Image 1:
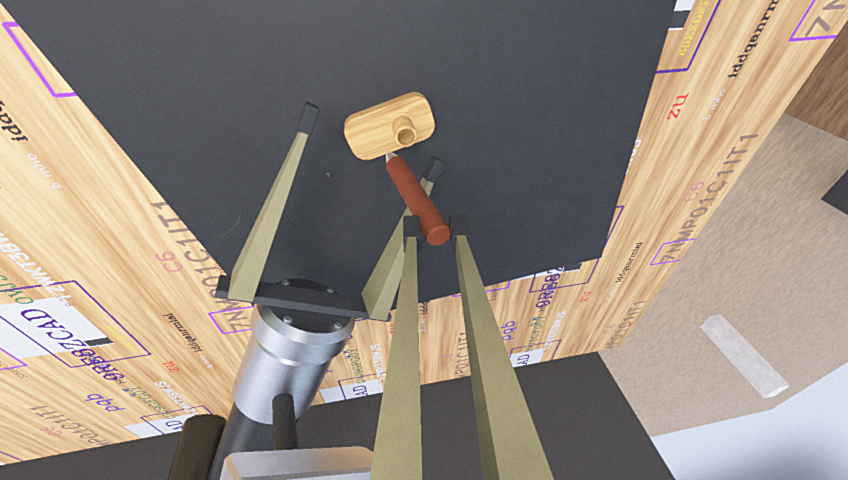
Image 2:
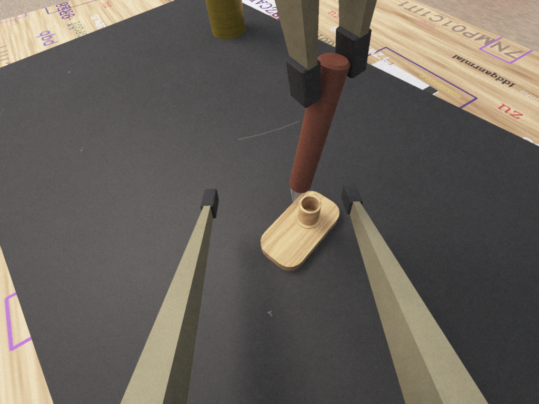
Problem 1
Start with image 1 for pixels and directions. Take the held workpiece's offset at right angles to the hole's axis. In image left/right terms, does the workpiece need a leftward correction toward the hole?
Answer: No
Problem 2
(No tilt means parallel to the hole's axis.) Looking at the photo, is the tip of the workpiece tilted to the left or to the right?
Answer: To the left.
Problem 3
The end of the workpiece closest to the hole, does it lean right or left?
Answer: It leans left.
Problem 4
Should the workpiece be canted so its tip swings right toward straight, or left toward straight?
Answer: Right
